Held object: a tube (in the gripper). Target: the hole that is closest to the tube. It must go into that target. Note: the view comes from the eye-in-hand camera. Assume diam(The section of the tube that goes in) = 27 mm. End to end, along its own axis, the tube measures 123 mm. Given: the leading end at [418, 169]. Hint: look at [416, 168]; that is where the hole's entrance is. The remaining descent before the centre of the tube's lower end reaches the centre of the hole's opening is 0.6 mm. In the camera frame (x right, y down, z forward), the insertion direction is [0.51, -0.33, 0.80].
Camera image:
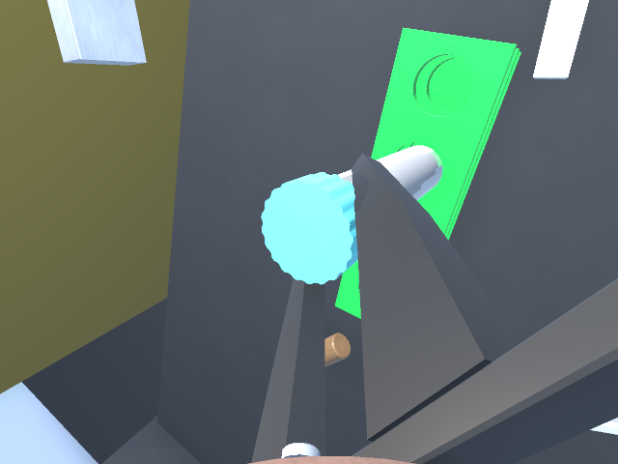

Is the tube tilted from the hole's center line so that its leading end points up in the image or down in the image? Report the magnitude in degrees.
down, 1°
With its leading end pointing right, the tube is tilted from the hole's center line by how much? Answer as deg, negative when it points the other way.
2
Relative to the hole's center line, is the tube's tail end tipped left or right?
left
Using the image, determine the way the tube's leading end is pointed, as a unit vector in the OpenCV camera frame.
[0.53, -0.30, 0.79]
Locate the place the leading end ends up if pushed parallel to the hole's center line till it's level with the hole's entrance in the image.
[419, 168]
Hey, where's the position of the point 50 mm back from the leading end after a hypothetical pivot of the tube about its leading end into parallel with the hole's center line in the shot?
[390, 189]
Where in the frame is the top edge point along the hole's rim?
[419, 141]
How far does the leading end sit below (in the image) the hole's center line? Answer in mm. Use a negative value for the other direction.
0.2
